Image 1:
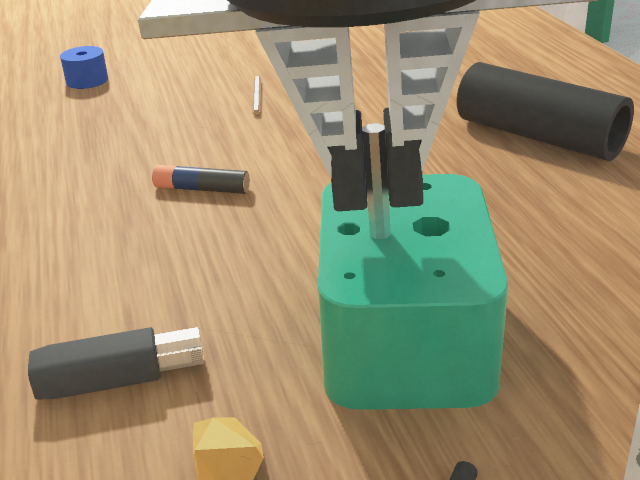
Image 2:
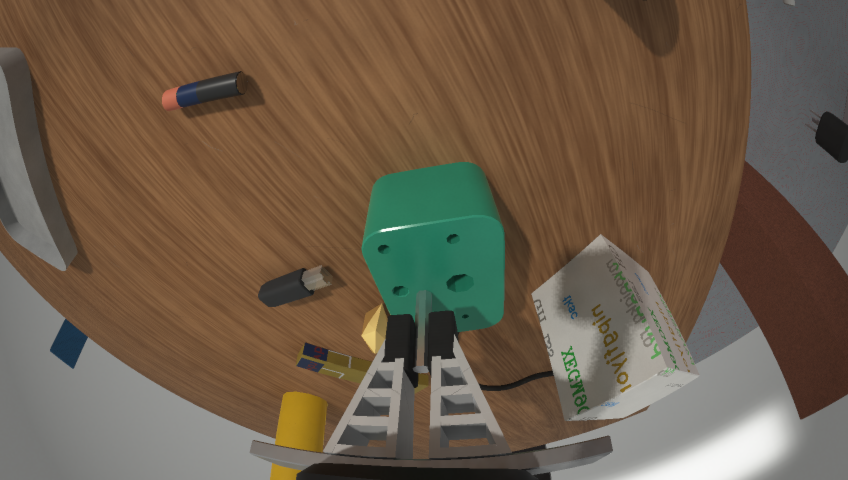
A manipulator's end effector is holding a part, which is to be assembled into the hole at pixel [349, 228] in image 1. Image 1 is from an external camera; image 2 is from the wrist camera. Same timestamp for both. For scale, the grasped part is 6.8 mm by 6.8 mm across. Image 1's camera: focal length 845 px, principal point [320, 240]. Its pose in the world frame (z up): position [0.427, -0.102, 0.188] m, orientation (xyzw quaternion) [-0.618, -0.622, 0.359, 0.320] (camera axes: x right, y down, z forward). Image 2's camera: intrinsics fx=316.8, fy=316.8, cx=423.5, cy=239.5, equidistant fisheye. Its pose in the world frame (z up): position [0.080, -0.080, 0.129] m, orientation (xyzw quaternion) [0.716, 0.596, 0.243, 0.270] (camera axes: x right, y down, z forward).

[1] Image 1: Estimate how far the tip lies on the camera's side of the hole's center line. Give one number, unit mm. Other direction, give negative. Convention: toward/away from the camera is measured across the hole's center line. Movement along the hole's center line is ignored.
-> 4
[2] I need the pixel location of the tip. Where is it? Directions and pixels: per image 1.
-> [380, 233]
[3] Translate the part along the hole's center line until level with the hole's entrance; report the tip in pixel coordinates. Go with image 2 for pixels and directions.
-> [424, 294]
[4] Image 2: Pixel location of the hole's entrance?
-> [400, 291]
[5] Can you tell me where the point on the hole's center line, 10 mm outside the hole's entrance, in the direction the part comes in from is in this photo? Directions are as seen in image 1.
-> [348, 202]
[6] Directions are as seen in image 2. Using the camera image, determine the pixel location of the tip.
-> [424, 295]
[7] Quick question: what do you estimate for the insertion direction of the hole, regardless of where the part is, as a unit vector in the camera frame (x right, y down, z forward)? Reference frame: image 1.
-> [0.05, 0.84, 0.54]
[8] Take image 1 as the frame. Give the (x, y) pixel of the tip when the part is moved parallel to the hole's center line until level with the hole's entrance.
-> [380, 234]
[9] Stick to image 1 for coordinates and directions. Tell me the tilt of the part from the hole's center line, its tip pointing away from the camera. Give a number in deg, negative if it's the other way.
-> -2
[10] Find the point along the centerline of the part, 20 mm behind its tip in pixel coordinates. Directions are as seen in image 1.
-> [376, 178]
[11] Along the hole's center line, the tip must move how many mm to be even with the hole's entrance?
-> 0 mm
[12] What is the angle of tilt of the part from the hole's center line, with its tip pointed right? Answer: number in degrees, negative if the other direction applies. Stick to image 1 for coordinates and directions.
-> 3
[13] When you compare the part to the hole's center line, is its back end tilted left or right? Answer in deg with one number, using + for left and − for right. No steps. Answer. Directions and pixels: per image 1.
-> 3
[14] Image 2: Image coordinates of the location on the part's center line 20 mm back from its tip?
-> [423, 332]
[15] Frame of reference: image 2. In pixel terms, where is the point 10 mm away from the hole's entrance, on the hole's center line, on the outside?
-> [399, 309]
